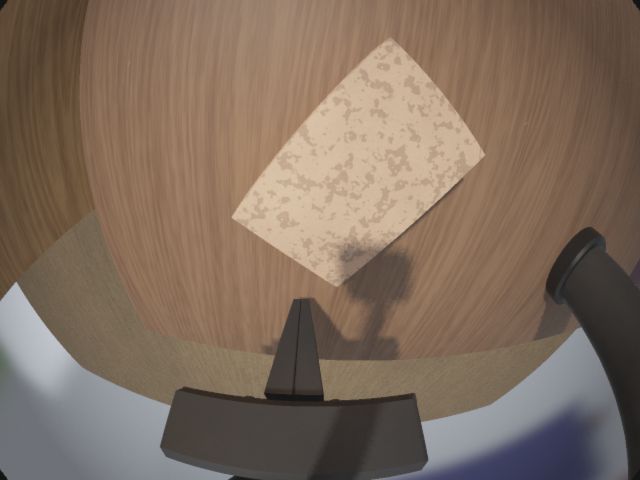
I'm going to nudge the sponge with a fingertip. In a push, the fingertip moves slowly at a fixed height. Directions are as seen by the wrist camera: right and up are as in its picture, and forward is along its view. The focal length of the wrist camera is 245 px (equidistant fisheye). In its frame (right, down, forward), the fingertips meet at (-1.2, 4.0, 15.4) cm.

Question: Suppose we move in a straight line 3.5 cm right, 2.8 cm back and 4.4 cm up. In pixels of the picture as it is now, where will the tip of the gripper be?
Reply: (364, 232)

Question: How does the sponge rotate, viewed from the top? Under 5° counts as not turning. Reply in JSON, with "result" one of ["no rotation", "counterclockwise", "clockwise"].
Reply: {"result": "counterclockwise"}

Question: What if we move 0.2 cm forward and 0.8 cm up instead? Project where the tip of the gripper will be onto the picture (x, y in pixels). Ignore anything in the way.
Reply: (301, 290)

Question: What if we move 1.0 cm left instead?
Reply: (285, 302)

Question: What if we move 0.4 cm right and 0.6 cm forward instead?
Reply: (308, 301)

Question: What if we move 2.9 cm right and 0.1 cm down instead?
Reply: (346, 304)

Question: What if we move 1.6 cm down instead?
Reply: (301, 325)

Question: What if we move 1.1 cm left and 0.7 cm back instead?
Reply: (282, 305)
